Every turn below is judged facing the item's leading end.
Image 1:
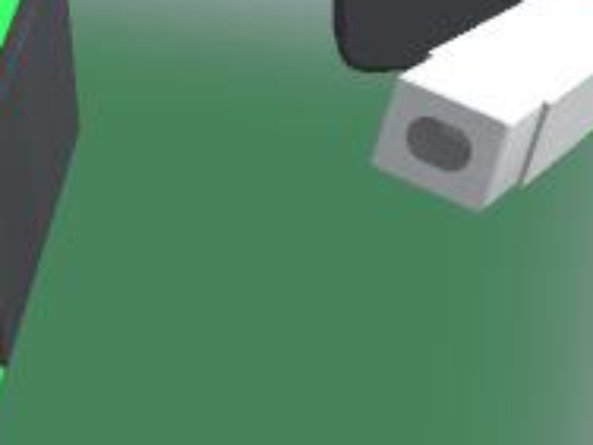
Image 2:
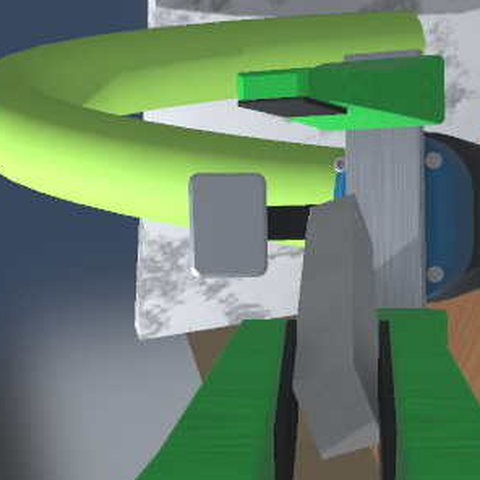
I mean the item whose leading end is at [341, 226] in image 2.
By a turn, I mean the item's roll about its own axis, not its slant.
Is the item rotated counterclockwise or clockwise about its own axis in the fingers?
Clockwise
